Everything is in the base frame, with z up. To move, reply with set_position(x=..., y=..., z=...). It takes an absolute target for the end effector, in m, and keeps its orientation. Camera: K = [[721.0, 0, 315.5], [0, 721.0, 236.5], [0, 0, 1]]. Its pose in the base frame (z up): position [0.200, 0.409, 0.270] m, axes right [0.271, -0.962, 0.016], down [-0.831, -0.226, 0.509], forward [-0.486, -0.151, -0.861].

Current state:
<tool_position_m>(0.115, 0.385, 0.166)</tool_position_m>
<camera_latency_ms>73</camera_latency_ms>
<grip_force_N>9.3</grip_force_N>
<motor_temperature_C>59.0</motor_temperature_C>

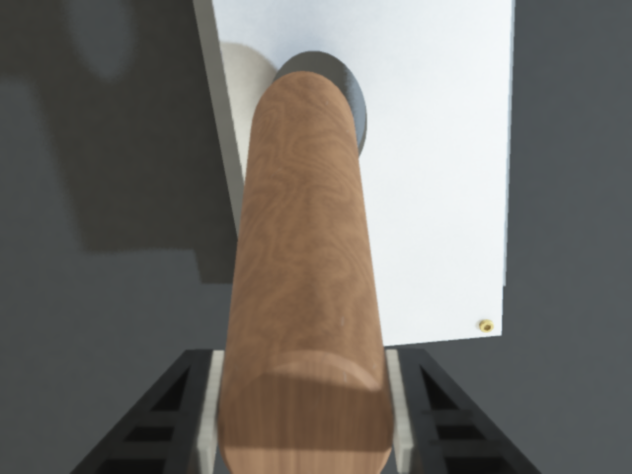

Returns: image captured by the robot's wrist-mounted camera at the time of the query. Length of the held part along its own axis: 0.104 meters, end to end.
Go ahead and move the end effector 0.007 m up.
set_position(x=0.115, y=0.385, z=0.173)
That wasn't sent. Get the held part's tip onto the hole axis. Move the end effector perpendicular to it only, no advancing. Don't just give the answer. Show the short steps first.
Now at (0.115, 0.385, 0.166)
Move by (0.002, -0.004, 0.000)
x: 0.115 + 0.002 = 0.117
y: 0.385 - 0.004 = 0.381
z: 0.166 + 0.000 = 0.166
=> set_position(x=0.117, y=0.381, z=0.166)
